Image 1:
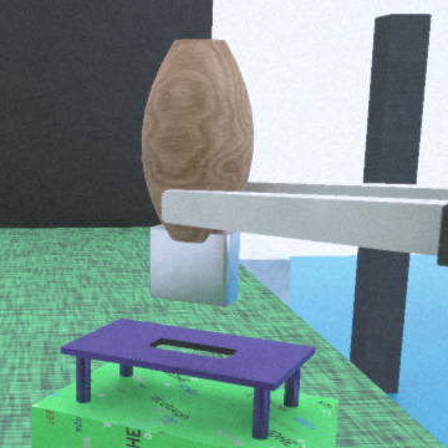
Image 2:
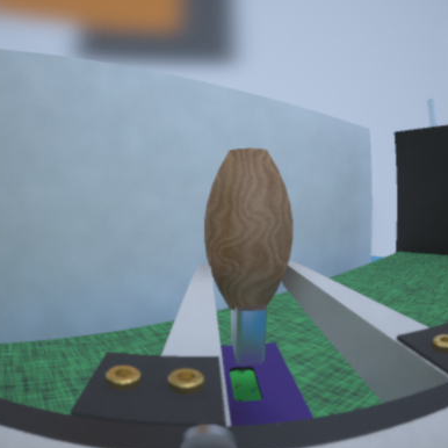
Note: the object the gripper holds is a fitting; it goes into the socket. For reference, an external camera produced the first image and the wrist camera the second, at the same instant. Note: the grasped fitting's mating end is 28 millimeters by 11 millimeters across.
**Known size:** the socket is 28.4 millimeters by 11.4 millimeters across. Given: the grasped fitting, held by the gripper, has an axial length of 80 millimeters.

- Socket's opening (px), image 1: [192, 348]
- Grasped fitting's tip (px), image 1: [193, 298]
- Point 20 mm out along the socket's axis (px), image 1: [193, 289]
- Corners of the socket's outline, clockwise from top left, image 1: [145, 346], [160, 337], [239, 349], [226, 359]
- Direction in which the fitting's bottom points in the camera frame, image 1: [0.00, 0.97, 0.24]
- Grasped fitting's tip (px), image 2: [246, 349]
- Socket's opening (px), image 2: [244, 382]
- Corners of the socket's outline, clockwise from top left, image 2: [229, 367], [253, 366], [263, 399], [234, 401]
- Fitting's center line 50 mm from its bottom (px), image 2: [248, 230]
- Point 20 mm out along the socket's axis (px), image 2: [246, 342]
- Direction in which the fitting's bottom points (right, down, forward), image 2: [0.00, 1.00, -0.04]
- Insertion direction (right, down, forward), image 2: [0.00, 1.00, -0.04]
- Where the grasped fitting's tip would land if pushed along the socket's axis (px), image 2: [244, 382]
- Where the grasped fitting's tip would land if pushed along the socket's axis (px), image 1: [191, 347]

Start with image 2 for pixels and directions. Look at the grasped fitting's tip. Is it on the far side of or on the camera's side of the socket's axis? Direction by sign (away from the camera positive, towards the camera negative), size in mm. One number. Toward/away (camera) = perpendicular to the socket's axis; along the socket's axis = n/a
0.2

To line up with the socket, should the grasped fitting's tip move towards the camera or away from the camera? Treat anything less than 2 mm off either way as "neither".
neither

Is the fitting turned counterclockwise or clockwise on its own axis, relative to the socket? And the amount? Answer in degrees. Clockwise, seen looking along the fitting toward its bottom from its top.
0°

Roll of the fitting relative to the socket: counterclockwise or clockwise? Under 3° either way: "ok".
ok

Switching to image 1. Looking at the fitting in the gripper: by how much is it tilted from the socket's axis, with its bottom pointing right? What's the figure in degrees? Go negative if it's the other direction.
0
